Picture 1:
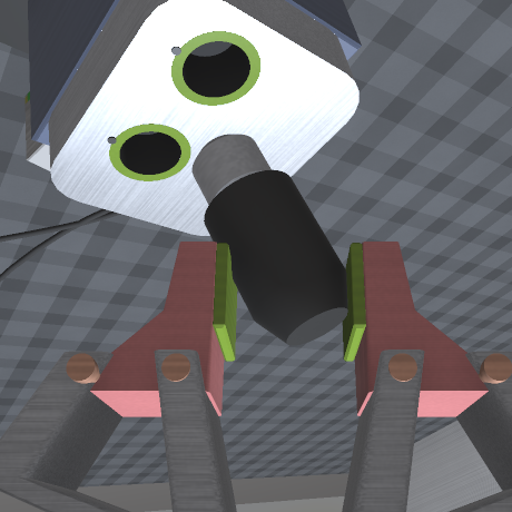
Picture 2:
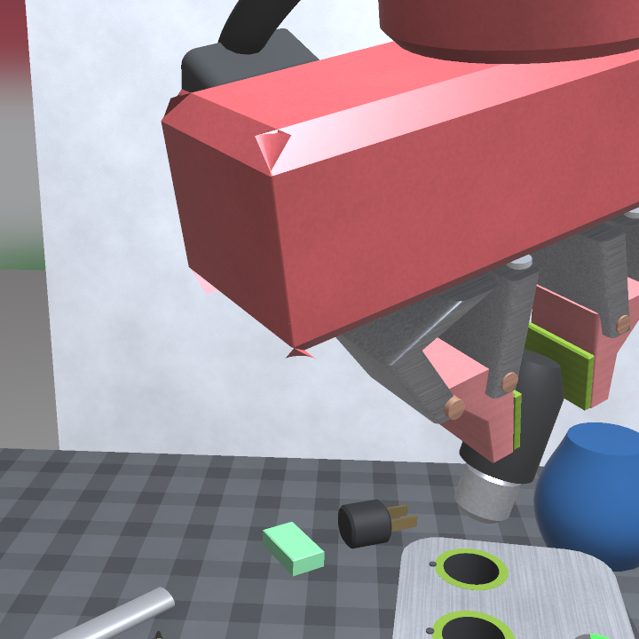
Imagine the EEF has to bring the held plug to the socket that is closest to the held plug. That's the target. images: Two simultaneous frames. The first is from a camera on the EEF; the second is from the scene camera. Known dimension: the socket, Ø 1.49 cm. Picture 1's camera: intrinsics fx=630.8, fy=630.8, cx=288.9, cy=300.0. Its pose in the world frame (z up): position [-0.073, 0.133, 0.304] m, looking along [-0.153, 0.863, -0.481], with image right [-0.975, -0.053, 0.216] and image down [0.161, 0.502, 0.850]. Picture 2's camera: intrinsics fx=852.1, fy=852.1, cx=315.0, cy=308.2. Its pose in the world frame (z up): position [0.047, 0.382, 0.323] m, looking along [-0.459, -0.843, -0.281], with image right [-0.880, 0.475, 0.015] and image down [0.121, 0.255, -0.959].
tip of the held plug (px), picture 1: (220, 152)
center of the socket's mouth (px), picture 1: (216, 70)
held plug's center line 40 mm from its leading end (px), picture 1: (309, 311)
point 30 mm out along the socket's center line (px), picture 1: (241, 174)
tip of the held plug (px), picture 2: (478, 513)
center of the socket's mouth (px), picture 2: (471, 568)
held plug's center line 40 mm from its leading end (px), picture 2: (530, 370)
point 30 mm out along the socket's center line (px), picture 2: (478, 467)
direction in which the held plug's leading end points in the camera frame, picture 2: [-0.27, 0.93, 0.23]
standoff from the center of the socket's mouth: 0.0196 m
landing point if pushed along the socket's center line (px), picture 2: (473, 579)
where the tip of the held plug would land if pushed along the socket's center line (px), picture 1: (206, 87)

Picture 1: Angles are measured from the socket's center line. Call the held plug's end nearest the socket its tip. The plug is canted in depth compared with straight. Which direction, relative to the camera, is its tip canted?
Toward the camera

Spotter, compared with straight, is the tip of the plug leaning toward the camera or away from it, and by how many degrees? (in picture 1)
Toward the camera, 7°

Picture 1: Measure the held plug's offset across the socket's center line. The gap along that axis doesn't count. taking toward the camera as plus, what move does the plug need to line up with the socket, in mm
+3.9 mm

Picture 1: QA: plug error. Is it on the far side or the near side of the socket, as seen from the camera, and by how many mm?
Far side, 3.9 mm

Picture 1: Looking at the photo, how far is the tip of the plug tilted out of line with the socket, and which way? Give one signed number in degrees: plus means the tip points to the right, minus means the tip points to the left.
-14°
